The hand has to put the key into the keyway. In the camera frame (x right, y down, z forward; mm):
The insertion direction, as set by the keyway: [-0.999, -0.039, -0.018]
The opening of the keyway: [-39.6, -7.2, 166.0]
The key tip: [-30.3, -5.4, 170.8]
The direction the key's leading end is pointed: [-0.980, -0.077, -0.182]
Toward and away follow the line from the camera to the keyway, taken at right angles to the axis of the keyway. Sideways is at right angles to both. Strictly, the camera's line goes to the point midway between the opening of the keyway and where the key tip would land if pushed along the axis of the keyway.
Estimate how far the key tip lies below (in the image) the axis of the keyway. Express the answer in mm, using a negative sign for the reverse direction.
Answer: 1.6
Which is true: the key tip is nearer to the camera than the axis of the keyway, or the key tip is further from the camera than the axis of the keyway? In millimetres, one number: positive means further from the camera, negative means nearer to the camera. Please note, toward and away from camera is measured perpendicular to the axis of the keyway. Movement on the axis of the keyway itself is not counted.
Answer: 4.5
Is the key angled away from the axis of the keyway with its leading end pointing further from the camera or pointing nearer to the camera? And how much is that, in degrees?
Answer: nearer, 9.4°
